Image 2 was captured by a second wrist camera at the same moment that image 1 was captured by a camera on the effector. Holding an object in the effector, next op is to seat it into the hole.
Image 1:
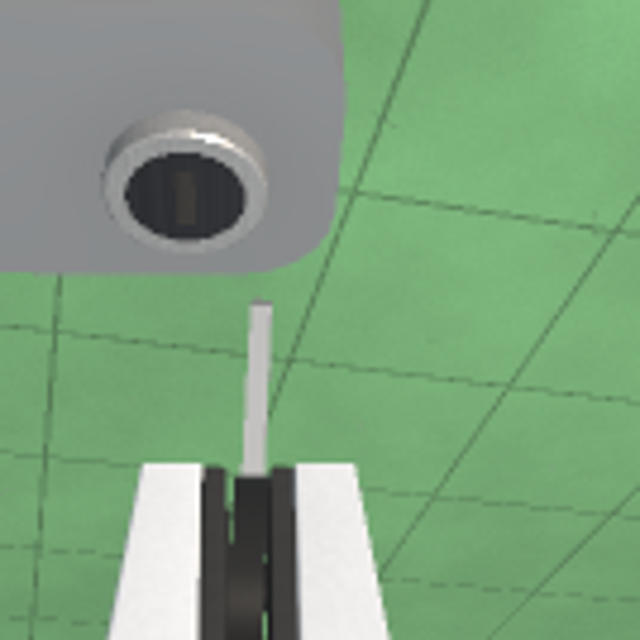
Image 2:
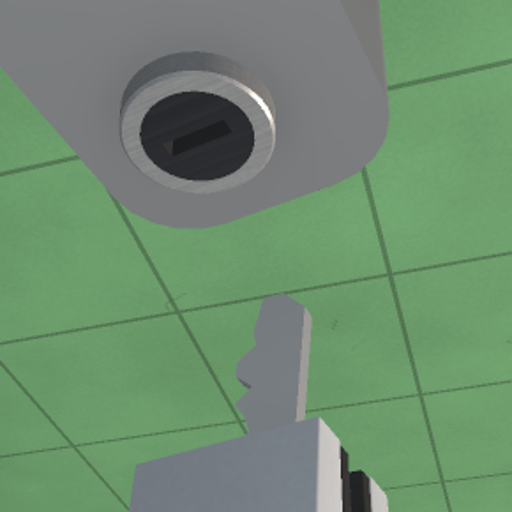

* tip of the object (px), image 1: (261, 307)
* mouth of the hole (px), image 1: (185, 198)
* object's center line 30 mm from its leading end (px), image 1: (249, 568)
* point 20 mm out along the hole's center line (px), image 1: (180, 327)
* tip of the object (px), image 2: (276, 300)
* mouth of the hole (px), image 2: (197, 138)
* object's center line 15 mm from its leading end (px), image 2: (267, 402)
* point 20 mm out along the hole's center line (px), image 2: (191, 256)
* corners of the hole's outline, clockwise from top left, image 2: (162, 144), (224, 119), (232, 132), (171, 156)
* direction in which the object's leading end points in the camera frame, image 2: [0.08, -0.85, 0.52]
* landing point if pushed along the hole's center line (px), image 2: (275, 167)
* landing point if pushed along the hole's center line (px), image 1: (260, 156)

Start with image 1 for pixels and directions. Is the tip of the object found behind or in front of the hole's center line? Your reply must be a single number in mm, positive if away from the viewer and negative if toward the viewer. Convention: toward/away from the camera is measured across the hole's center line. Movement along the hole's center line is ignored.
-7.1

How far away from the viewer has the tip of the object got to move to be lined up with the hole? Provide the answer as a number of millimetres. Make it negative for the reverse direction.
+7.1

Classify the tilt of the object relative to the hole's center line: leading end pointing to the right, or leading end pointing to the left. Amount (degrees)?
right, 3°

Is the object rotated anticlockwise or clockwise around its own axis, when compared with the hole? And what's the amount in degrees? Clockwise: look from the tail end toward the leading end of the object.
0°

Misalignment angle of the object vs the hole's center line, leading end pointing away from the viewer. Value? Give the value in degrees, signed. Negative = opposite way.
-4

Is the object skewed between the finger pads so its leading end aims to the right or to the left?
right

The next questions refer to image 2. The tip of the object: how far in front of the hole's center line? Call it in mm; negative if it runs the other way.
-4.7

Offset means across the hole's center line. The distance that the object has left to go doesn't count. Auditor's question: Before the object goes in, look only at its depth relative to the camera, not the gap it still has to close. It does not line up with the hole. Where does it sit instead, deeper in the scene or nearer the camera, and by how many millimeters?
Deeper in the scene, 4.7 mm

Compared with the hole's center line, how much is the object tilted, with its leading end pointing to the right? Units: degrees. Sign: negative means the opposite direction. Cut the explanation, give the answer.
+5

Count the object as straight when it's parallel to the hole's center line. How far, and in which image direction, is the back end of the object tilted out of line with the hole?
5° to the left
